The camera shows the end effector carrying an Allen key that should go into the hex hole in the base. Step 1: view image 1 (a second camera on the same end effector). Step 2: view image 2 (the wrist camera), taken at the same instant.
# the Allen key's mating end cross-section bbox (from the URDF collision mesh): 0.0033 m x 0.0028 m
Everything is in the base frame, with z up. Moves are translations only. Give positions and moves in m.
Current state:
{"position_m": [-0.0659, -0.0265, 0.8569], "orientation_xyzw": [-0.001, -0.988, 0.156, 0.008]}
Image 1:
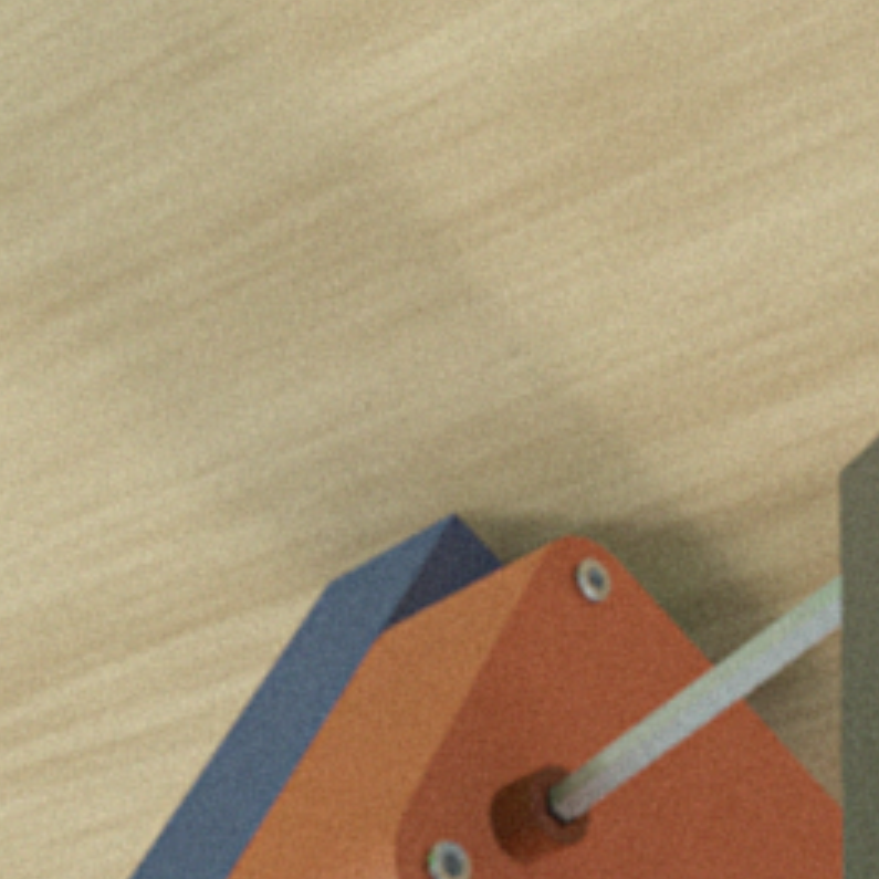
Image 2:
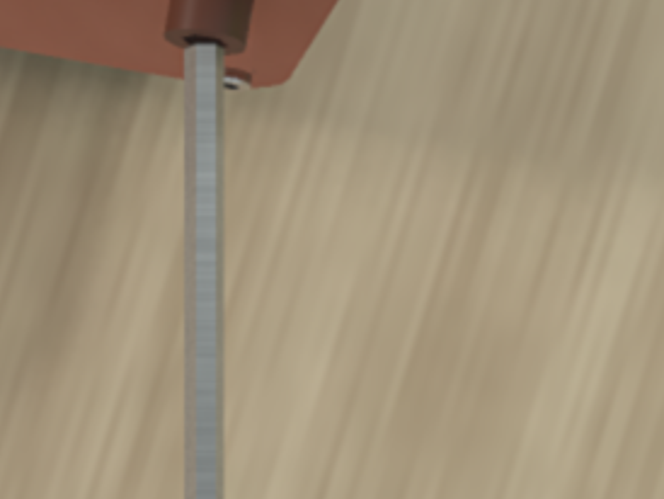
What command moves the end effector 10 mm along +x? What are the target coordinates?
[-0.0559, -0.0265, 0.8569]
